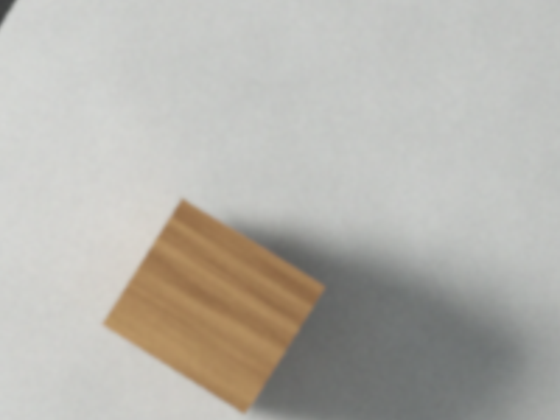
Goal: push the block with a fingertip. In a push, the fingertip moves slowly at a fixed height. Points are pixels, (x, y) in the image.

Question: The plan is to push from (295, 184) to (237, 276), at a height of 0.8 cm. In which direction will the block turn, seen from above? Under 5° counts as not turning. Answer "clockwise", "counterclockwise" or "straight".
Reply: straight
